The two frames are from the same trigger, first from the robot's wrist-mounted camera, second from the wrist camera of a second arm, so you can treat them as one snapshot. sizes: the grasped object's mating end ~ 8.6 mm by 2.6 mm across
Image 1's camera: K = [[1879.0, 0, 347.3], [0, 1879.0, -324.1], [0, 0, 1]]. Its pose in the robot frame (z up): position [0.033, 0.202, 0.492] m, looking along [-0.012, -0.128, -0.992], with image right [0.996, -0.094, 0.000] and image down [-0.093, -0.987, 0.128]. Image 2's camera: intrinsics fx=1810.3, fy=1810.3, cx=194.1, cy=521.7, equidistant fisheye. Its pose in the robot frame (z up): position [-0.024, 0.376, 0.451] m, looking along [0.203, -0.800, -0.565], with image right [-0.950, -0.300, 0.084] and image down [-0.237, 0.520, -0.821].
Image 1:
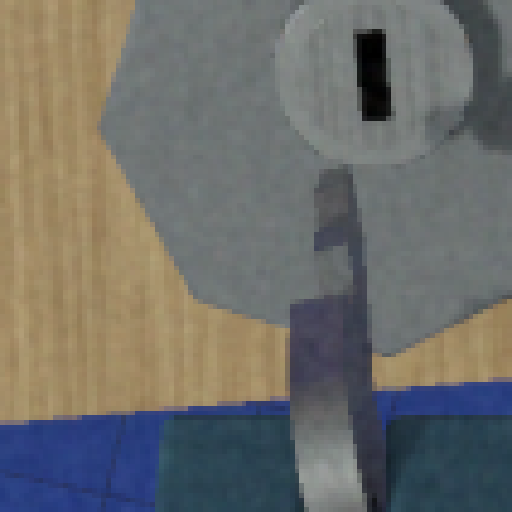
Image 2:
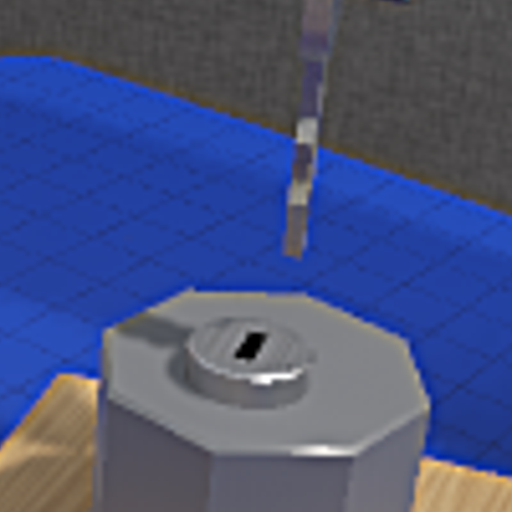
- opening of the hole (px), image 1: (373, 75)
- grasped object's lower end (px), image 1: (337, 181)
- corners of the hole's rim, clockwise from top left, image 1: (353, 31), (384, 28), (393, 118), (362, 121)
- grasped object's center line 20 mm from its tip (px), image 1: (342, 303)
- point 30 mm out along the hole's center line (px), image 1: (378, 202)
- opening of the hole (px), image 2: (251, 346)
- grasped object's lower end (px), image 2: (292, 254)
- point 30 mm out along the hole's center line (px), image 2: (271, 164)
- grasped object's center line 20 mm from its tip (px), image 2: (308, 126)
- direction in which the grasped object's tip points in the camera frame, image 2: [-0.09, 0.87, 0.49]
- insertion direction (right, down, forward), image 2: [-0.08, 0.82, 0.57]
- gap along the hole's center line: 15 mm
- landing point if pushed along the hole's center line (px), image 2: (282, 339)
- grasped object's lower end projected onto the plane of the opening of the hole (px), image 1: (338, 121)
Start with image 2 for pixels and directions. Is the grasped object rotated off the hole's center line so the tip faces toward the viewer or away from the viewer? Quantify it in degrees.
5° toward
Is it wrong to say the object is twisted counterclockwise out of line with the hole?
No
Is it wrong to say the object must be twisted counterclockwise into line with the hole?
Yes
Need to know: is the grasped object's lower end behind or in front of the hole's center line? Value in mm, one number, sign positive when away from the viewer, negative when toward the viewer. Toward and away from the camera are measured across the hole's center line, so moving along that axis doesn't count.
3
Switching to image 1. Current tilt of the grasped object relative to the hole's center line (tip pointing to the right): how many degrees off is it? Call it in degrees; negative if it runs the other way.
-1
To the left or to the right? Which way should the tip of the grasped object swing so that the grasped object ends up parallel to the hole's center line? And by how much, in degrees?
1° right
